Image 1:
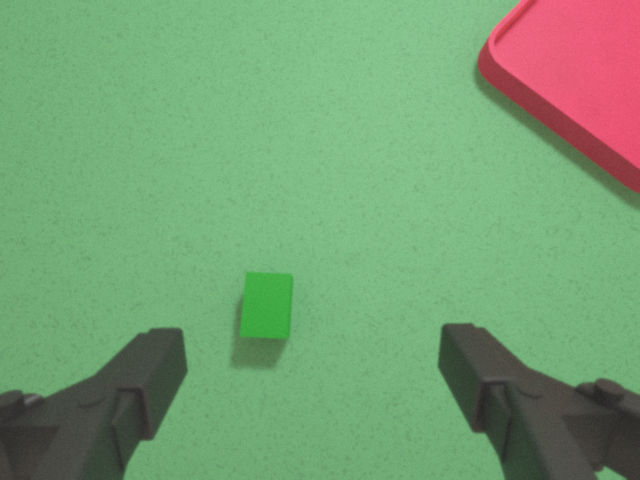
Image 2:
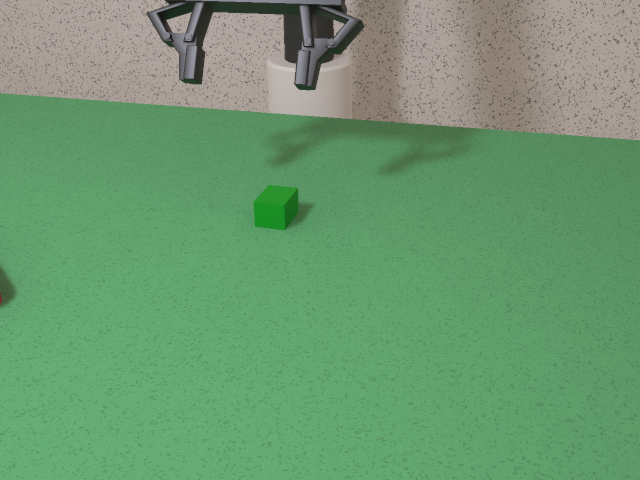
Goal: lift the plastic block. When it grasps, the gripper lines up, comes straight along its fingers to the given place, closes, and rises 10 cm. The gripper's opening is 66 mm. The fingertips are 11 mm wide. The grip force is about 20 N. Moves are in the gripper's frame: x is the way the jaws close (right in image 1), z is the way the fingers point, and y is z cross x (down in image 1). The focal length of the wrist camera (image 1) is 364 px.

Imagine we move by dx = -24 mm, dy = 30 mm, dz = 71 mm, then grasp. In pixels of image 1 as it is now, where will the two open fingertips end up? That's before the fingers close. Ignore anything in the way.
(191, 318) and (332, 316)

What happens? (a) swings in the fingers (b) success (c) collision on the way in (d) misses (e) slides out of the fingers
b
